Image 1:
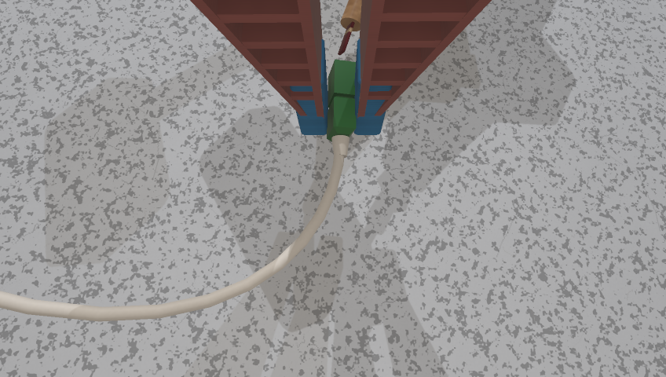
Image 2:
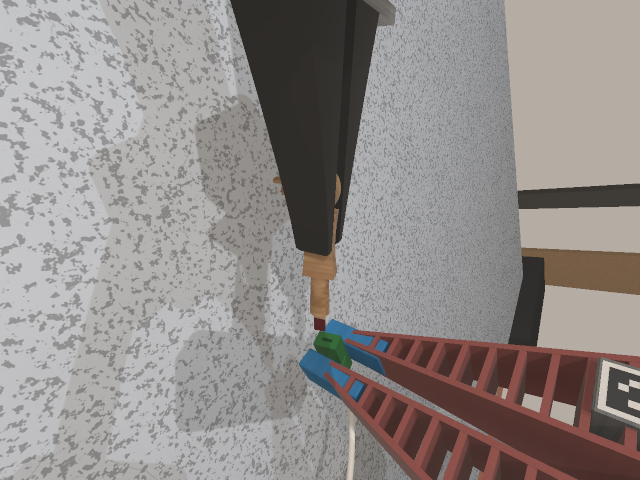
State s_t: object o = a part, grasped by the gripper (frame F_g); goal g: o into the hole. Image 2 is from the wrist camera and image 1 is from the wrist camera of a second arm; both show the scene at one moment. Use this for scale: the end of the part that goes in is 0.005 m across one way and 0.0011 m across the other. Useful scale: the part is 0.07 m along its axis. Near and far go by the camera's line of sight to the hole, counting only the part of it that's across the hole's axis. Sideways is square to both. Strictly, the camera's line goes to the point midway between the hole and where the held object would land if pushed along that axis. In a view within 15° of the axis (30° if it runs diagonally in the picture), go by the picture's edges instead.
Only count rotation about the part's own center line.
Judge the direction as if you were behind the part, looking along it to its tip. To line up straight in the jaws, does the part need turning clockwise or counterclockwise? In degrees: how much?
Clockwise, 9 degrees
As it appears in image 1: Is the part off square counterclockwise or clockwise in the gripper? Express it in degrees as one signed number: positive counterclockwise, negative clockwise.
-9
